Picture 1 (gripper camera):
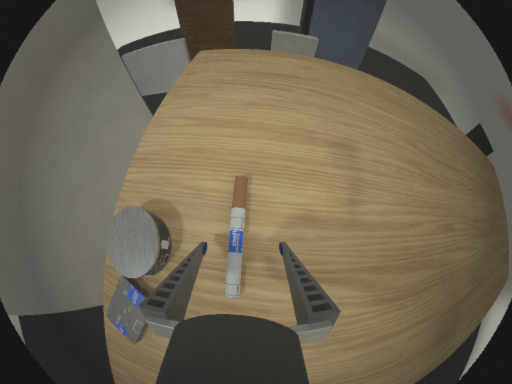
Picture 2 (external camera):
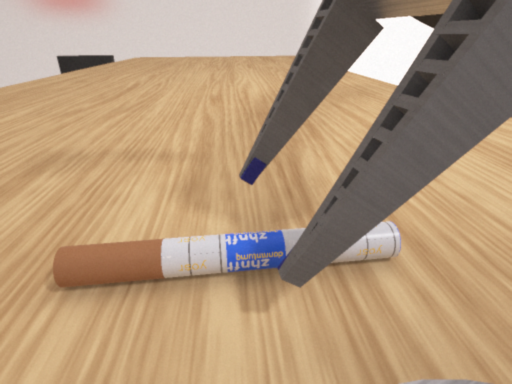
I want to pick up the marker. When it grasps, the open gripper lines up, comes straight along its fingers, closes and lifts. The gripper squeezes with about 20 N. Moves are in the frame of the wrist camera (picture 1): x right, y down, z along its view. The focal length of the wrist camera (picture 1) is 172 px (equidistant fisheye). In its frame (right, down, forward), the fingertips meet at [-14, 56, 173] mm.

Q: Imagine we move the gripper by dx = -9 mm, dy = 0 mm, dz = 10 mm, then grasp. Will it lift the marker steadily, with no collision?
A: Yes

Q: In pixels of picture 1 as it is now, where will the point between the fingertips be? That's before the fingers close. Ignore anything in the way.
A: [235, 242]

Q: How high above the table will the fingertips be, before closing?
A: 10 mm

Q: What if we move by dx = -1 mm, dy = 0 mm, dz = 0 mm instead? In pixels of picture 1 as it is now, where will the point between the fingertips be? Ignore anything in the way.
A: [242, 245]
